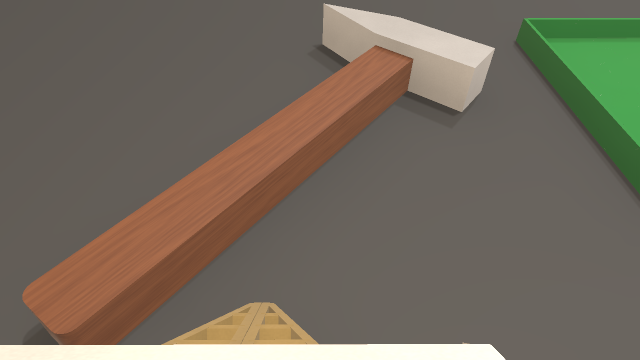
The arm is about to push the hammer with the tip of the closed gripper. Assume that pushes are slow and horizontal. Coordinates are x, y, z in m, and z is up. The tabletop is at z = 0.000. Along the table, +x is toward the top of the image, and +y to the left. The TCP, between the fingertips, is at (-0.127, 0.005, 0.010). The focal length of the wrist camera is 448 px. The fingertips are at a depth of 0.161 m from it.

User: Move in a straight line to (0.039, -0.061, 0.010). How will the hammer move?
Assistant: It slides, and turns clockwise by about 20° (seen from above).

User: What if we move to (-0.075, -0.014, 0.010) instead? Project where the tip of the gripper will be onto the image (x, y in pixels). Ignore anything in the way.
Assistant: (316, 206)

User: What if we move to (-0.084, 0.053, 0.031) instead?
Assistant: (148, 186)

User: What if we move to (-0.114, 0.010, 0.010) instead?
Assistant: (251, 280)

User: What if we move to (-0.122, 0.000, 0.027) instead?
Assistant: (275, 273)

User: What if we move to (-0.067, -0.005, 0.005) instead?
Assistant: (295, 202)
